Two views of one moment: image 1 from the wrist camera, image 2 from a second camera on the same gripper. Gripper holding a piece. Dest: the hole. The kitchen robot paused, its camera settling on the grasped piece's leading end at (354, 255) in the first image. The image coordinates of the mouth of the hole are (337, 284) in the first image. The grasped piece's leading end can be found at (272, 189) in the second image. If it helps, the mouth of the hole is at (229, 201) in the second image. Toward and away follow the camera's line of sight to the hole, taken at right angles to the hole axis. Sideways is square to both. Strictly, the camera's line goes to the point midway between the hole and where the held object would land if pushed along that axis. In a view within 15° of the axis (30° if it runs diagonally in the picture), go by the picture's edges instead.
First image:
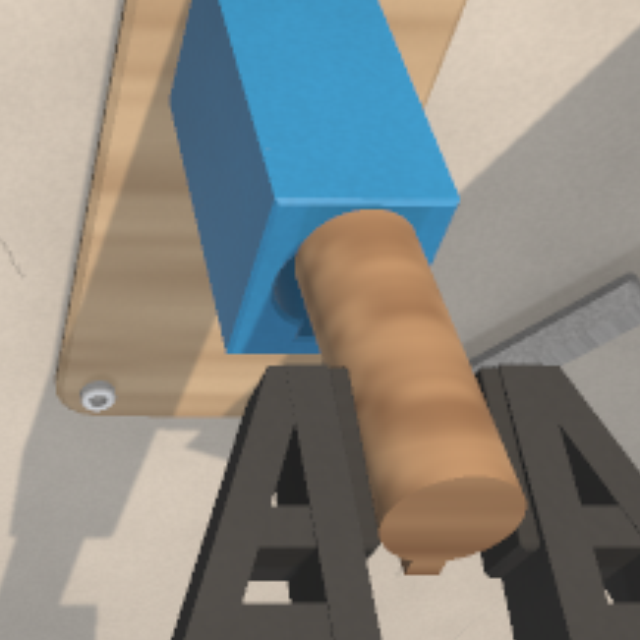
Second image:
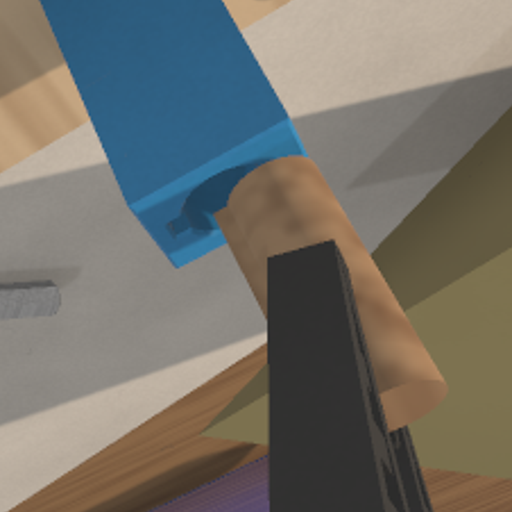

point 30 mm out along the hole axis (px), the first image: (426, 573)
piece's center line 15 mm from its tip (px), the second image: (334, 300)
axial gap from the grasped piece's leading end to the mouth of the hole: 1 mm
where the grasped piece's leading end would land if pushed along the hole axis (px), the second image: (267, 180)
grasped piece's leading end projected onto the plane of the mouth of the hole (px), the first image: (351, 245)

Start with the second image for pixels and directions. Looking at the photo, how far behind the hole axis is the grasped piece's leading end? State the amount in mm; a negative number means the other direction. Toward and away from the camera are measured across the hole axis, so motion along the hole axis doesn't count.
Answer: 0

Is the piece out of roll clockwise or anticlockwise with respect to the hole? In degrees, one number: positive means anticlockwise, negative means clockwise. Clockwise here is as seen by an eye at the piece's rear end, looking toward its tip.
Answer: 0

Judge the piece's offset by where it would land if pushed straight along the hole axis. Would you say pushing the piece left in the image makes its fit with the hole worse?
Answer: No

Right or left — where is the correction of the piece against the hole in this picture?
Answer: Left

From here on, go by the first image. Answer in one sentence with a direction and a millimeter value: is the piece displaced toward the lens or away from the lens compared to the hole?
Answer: It is displaced 4 mm toward the lens.

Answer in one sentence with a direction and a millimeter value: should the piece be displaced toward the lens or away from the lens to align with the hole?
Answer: It should be displaced 4 mm away from the lens.

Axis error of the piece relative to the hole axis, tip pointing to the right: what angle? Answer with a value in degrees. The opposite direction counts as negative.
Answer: -1
